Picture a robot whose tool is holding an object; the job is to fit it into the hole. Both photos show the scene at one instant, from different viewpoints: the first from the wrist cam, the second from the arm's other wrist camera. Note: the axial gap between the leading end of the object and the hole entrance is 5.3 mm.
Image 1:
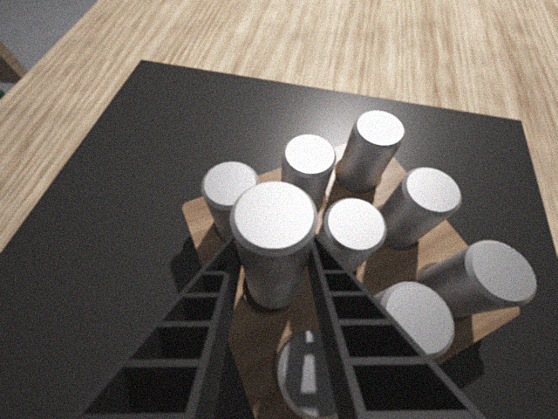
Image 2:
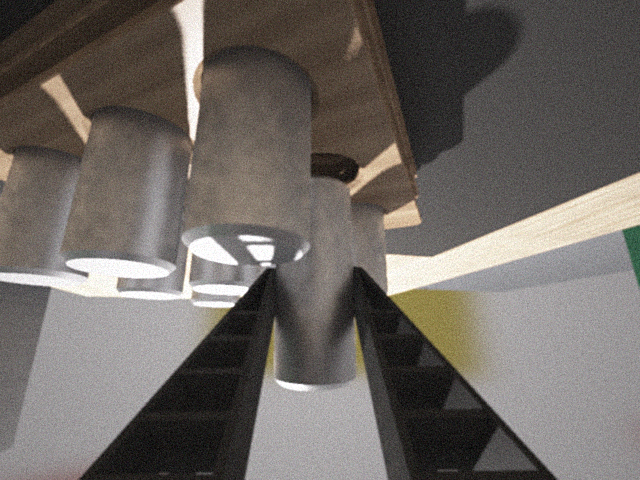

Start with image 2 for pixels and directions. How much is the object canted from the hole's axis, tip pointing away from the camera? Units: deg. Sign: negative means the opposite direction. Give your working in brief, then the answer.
If it were straight, the object would be seen about 63° from end-on
It's seen about 68° from end-on
Its back end leans 68 - 63 = 5° further from the camera, so its tip points nearer to the camera
Answer: -5
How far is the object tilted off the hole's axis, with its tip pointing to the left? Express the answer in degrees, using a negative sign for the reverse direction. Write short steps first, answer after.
Tip at (313, 188)
50 mm back along its center line: (314, 310)
If it were straight, that would be at (313, 310)
The difference has a component of 1.5 px to the right
At about 2.64 px/mm, that's 1.5 / 2.64 = 0.6 mm
Its back end leans asin(0.6 / 50) = 1° that way, so its tip points to the left
Answer: 1
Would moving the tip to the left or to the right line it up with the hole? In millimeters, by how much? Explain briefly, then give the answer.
Tip at (313, 188), hole at (322, 176)
Gap along the axis ≈ 5.3 mm
Pushed straight in, it lands at (313, 177)
Its miss has a component of 8.9 px to the left
Scale that way ≈ 2.37 px/mm
Offset = 8.9 / 2.37 = 3.8 mm
Answer: right, 3.8 mm
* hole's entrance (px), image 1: (268, 285)
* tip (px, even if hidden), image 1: (274, 282)
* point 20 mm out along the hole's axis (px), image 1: (267, 276)
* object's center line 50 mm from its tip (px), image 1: (274, 245)
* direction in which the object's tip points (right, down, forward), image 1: [0.00, 0.52, 0.85]
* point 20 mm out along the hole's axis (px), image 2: (322, 221)
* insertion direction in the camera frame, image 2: [0.00, -0.96, 0.28]
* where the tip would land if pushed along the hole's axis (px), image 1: (274, 284)
